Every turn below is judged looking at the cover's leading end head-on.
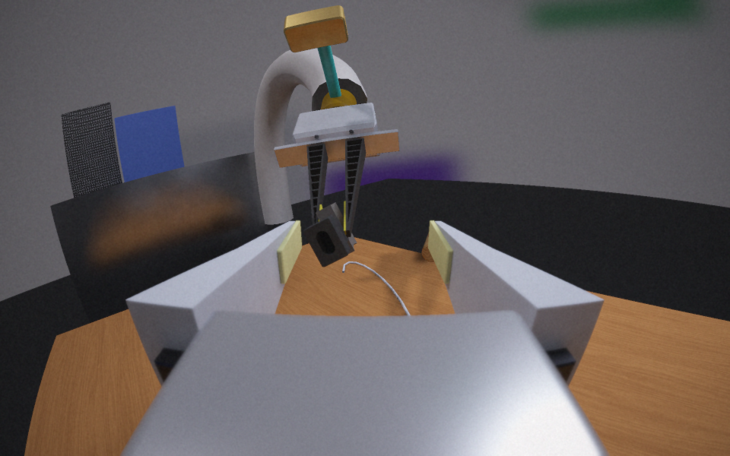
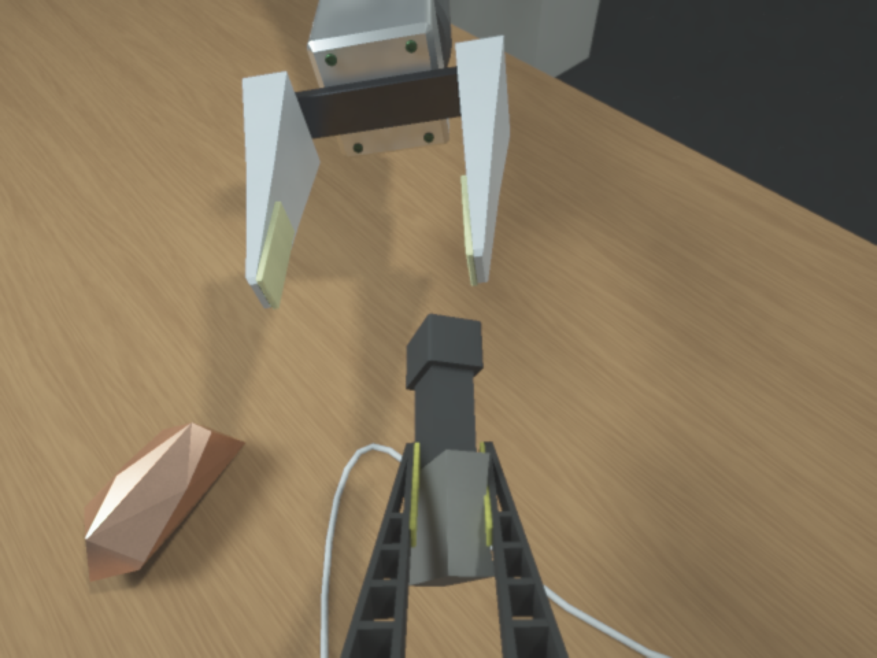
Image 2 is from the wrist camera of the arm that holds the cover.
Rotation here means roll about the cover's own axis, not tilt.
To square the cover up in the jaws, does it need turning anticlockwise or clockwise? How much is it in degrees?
Clockwise, 20°
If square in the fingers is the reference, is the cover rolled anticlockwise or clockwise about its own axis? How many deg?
Anticlockwise, 20°
